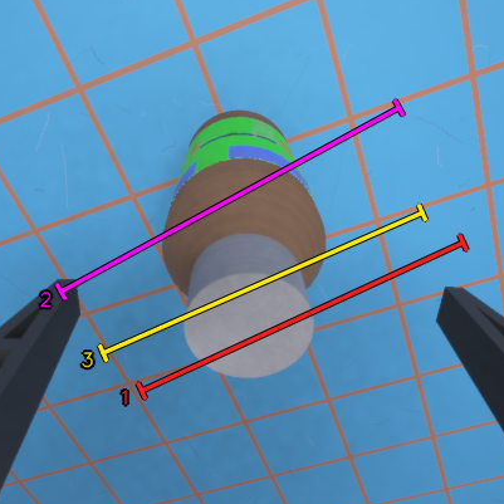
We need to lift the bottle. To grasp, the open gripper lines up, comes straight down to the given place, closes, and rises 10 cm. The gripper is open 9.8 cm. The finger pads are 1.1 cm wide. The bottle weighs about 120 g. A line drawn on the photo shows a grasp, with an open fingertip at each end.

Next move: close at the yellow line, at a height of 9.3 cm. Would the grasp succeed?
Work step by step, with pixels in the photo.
Open fingertips: [103, 353] and [422, 212]
Way in: clear.
The fingers overlap it by 2.6 cm from their tips.
Width at the pads: 3.5 cm
Once gripped, the pads press on it about 30° from head-on.
Weight: about 120 g
Center of mass: [241, 205], 0.7 cm horizontally from the middle of where it's gripped
The pads can hold that.
Answer: Yes
